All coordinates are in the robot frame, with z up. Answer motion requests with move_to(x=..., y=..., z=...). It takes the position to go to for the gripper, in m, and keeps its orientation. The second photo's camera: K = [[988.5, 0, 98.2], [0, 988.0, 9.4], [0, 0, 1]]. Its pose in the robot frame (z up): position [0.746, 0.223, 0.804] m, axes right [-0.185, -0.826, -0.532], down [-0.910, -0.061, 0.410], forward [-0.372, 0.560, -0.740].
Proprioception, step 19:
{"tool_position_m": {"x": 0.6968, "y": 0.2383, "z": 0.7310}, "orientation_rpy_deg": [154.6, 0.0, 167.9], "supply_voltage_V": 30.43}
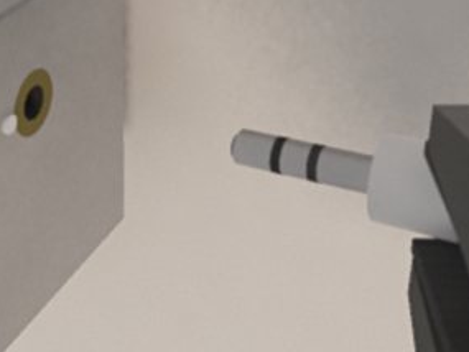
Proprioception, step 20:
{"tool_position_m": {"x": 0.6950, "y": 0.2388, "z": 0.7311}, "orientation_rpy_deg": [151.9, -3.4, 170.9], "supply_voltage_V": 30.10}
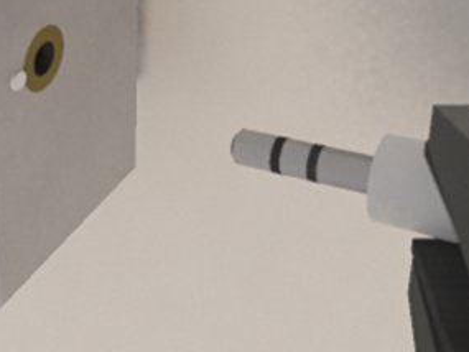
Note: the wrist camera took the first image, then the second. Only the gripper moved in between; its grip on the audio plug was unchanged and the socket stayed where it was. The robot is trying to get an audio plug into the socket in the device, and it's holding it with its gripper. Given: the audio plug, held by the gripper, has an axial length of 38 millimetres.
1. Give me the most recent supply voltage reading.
30.10 V

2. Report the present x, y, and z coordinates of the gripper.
{"x": 0.6950, "y": 0.2388, "z": 0.7311}

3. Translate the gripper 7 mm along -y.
move_to(x=0.6950, y=0.2318, z=0.7311)

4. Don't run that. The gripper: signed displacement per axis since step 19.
{"x": -0.0018, "y": 0.0005, "z": 0.0001}
